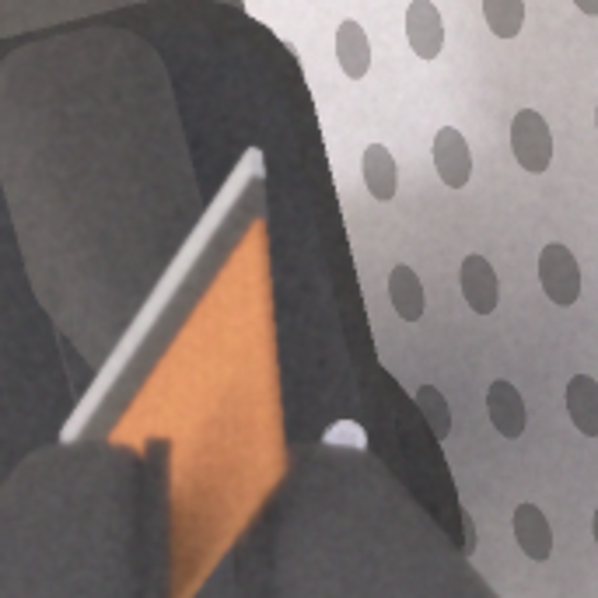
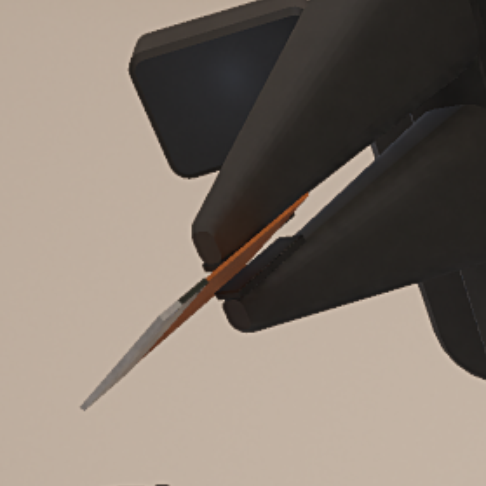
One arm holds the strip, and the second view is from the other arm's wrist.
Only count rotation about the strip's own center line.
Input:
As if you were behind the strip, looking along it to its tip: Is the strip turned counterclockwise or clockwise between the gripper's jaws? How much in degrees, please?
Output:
clockwise, 31 degrees

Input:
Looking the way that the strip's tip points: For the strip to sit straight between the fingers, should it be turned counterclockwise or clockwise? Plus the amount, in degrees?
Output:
counterclockwise, 31 degrees

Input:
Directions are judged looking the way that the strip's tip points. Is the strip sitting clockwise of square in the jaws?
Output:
yes
